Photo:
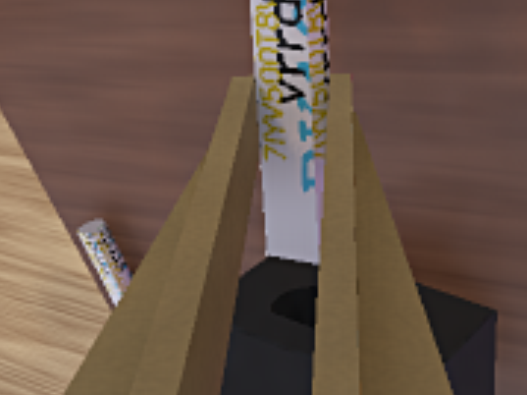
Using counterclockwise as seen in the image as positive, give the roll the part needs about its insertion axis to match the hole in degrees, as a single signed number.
-10
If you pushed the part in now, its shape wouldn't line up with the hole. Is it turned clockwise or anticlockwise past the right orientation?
It's turned anticlockwise past it.
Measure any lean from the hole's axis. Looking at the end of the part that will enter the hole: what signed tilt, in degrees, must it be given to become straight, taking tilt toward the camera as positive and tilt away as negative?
-4°
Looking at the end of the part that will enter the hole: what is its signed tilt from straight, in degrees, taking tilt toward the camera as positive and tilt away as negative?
4°
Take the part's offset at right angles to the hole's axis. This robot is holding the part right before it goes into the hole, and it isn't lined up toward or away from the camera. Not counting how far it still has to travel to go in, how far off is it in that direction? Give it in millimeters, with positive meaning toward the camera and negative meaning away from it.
-2.0 mm
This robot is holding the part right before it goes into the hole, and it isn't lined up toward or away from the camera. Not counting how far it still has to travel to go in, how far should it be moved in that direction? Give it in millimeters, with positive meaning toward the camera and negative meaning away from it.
+2.0 mm
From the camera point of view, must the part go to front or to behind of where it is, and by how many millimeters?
To front, 2.0 mm
